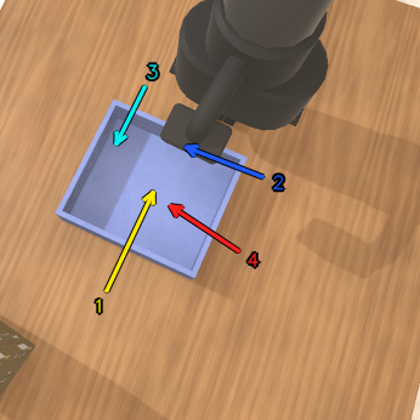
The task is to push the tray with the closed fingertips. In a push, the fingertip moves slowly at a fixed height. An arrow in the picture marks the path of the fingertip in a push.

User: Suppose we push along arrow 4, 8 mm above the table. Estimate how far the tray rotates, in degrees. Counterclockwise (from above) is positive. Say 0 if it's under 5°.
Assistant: 0
